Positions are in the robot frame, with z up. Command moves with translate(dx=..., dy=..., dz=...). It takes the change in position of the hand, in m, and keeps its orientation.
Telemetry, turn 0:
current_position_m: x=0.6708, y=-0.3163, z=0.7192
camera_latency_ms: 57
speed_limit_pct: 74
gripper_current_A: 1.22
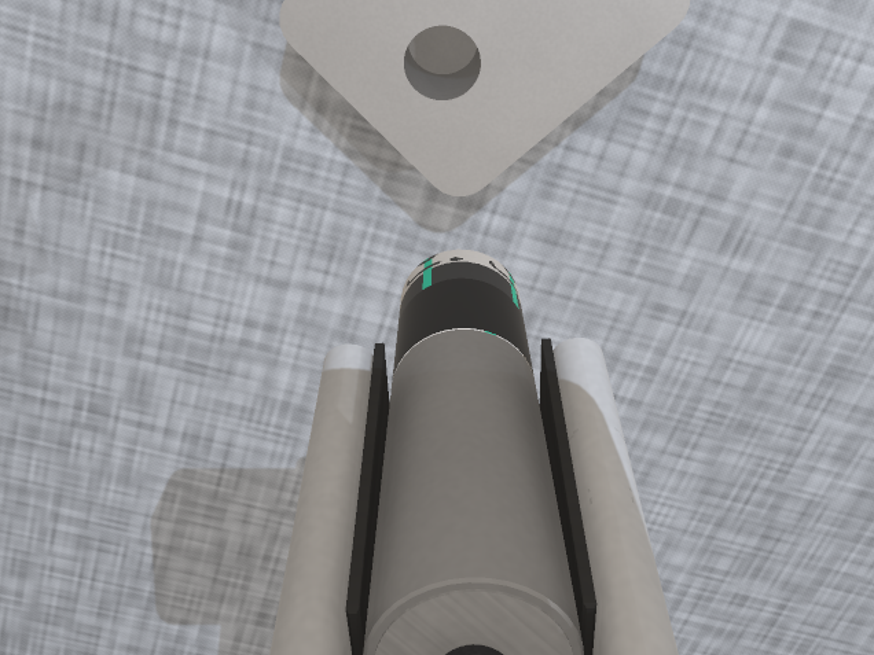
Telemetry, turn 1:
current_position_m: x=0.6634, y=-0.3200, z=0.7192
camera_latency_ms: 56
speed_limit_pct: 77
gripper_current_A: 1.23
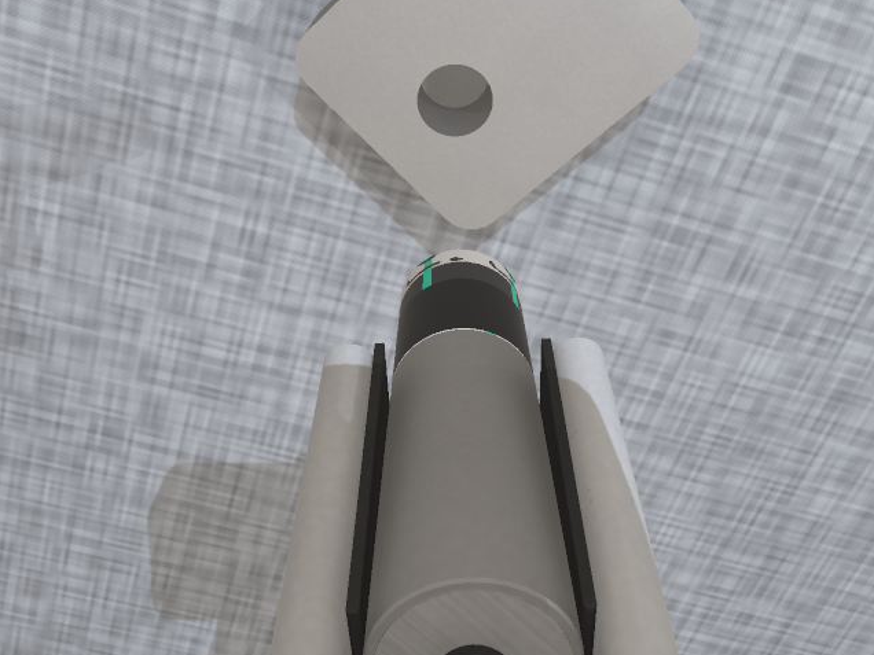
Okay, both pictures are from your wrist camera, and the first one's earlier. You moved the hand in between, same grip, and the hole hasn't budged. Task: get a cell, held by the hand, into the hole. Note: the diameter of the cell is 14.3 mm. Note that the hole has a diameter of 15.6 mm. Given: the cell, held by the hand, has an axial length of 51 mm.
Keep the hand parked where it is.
translate(dx=0.0000, dy=0.0000, dz=0.0000)

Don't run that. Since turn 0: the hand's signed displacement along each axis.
x=-0.0074, y=-0.0037, z=0.0000
